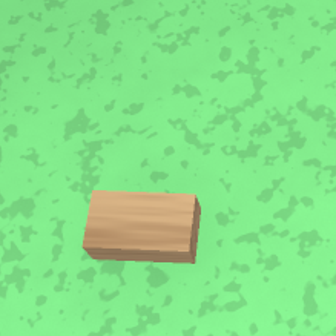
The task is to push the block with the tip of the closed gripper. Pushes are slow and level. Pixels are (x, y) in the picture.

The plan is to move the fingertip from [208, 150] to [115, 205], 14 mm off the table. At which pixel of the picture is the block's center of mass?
[144, 227]

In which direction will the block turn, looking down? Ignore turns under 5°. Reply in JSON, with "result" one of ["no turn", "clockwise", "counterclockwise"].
{"result": "counterclockwise"}
